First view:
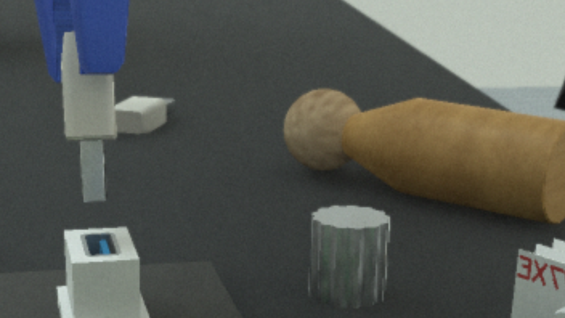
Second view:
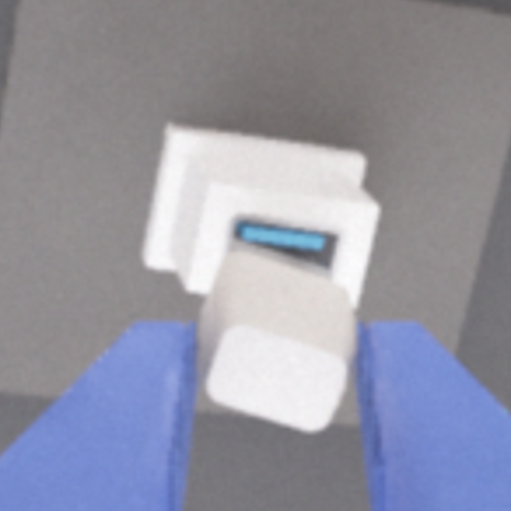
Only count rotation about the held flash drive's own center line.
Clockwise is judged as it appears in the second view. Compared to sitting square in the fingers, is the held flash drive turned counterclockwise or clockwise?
clockwise
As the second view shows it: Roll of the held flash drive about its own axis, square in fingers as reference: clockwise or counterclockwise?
clockwise
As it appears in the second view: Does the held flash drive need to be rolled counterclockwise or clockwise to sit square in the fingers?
counterclockwise
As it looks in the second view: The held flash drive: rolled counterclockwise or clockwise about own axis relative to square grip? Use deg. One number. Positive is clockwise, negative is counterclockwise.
19
